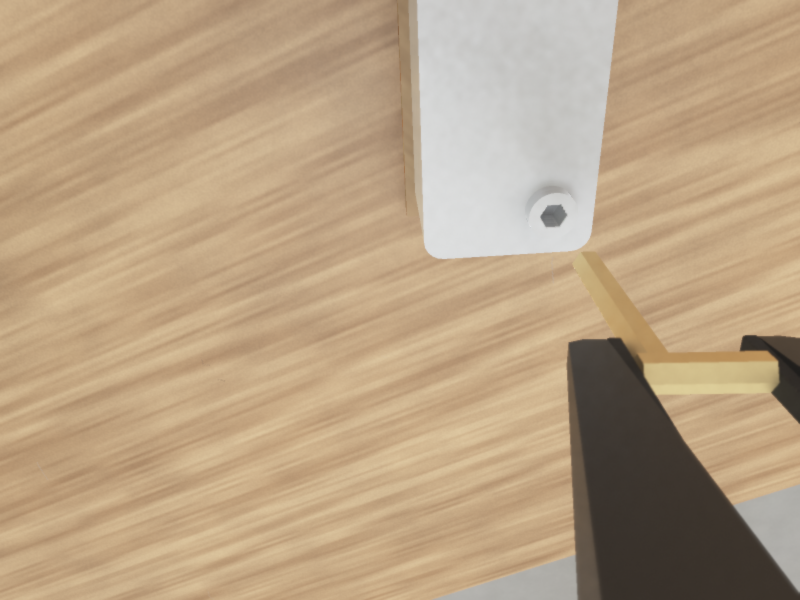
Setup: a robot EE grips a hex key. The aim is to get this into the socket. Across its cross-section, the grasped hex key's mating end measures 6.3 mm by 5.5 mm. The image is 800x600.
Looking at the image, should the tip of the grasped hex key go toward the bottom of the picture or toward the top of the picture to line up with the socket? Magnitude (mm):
0 mm

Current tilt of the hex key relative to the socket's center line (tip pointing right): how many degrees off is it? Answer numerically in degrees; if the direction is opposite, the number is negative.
+4.0

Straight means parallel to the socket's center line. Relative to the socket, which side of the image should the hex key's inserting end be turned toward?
Left

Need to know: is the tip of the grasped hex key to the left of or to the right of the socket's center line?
right

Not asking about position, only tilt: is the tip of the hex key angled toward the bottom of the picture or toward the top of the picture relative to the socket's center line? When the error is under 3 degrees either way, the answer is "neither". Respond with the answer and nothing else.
down

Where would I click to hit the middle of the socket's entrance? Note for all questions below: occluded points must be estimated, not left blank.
[553, 216]

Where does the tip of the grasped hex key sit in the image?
[586, 262]

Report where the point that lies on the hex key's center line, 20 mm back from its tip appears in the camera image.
[611, 301]

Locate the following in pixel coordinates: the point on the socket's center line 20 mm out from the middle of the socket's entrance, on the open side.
[576, 252]

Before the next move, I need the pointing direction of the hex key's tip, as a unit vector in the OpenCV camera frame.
[0.02, -0.41, 0.91]

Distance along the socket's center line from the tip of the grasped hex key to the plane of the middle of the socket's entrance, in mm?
25 mm
